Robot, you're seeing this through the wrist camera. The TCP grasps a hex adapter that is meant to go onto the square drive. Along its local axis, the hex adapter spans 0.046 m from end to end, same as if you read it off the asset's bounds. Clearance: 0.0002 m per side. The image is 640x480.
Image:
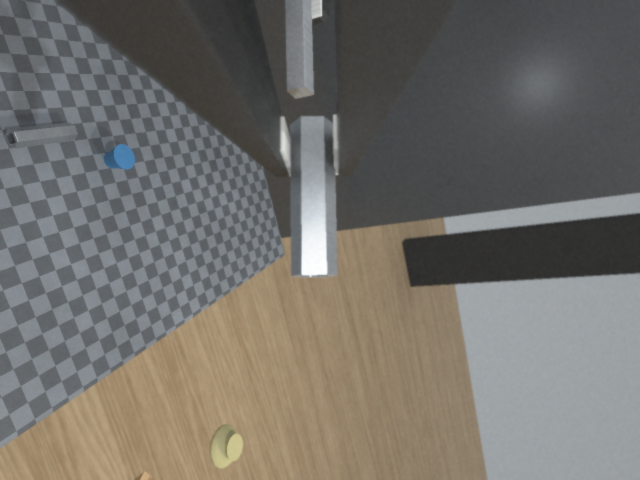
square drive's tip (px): [300, 92]
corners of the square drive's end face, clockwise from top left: [286, 90], [305, 86], [314, 94], [295, 98]
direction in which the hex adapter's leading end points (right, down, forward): [-0.01, -0.99, 0.14]
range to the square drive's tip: 14.5 cm
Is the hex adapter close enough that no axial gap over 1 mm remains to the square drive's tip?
no
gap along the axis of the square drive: 9.9 mm
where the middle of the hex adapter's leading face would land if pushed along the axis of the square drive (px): [311, 91]
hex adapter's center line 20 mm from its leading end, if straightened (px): [313, 189]
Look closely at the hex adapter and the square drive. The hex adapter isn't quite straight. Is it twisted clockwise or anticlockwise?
anticlockwise
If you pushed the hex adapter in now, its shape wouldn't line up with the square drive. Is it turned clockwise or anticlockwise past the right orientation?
It's turned anticlockwise past it.
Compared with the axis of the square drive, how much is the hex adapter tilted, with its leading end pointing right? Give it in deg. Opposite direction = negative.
1
